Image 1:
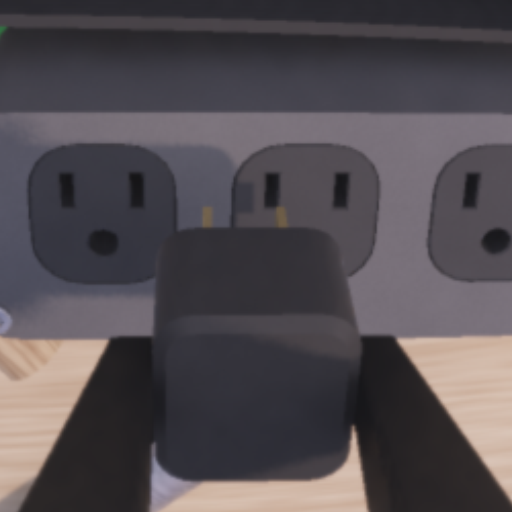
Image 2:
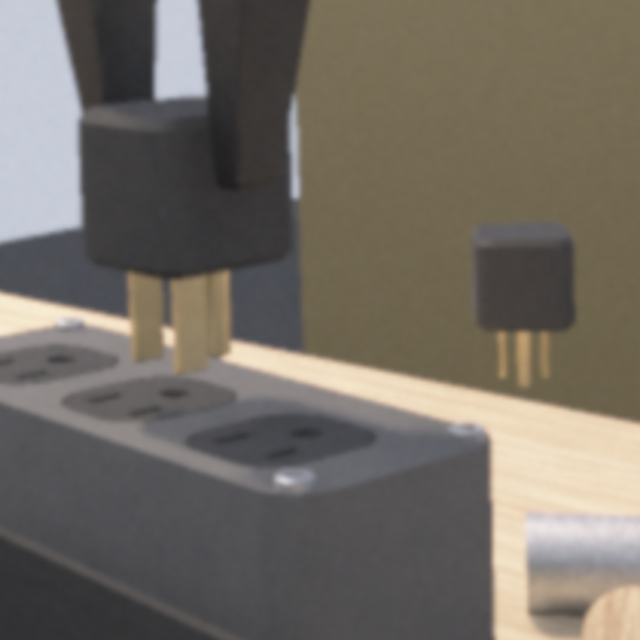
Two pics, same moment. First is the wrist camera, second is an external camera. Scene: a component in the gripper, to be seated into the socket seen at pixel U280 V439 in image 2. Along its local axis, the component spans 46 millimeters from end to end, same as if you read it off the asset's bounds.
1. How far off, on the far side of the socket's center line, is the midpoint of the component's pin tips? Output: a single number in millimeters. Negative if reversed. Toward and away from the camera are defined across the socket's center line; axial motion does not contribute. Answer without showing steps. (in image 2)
20.7
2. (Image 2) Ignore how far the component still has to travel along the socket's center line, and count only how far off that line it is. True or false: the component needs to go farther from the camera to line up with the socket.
False
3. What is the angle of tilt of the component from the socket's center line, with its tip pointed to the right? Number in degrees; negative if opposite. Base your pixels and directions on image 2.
0
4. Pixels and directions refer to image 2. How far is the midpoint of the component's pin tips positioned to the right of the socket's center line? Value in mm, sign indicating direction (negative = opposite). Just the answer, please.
-14.9
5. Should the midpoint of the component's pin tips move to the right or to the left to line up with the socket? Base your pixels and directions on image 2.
right
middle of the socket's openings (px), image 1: (102, 216)
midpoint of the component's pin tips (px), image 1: (242, 247)
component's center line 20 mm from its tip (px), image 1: (247, 310)
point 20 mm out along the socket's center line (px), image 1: (94, 274)
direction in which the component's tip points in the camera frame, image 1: [0.00, -0.46, 0.89]
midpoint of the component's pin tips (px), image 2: (192, 361)
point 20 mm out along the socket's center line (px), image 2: (276, 322)
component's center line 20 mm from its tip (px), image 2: (188, 250)
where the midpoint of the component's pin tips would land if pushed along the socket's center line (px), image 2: (194, 409)
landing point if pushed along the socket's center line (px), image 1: (240, 222)
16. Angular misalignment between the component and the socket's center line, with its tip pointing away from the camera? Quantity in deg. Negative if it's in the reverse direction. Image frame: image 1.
0
